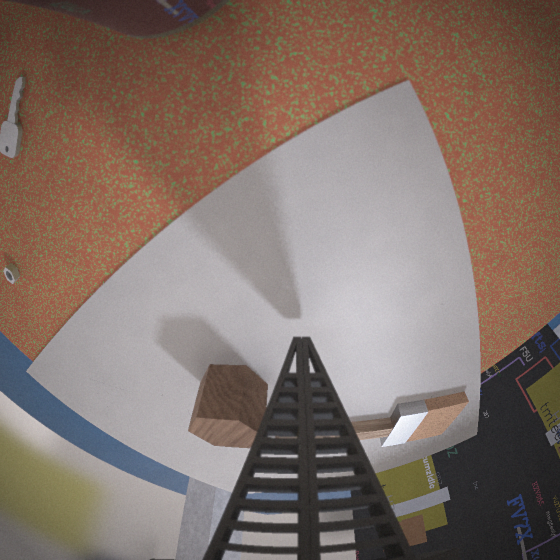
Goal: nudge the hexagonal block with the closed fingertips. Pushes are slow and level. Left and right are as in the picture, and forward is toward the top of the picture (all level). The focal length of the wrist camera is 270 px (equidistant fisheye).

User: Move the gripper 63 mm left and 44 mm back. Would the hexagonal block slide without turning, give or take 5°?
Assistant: No

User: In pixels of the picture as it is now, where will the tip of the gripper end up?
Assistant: [202, 382]

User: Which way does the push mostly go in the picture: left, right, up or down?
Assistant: left

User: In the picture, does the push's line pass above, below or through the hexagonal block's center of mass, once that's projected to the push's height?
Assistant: Above it
